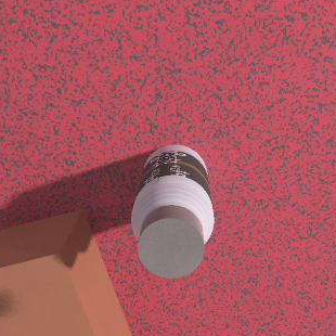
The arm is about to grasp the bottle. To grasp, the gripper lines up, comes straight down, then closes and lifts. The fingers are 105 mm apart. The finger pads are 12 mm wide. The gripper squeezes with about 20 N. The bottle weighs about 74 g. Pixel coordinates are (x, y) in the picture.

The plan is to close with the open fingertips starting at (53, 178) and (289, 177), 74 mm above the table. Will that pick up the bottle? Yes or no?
No
